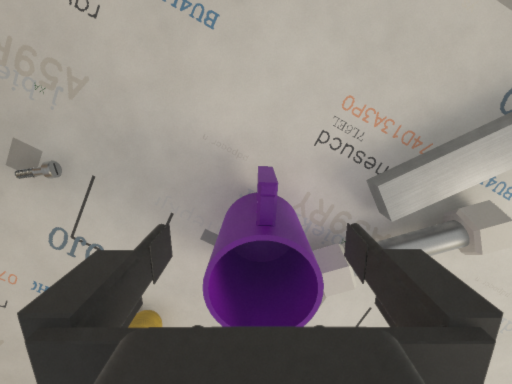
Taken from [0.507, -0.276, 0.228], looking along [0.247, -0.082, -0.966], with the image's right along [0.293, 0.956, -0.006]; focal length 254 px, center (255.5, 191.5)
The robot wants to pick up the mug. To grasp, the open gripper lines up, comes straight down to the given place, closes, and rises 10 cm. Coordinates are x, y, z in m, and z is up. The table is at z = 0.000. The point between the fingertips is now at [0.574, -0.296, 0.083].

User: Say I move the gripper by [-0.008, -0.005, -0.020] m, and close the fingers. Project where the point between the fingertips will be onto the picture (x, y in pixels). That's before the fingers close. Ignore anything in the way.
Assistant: [247, 218]

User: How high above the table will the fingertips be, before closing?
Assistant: 0.064 m

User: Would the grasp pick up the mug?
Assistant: Yes
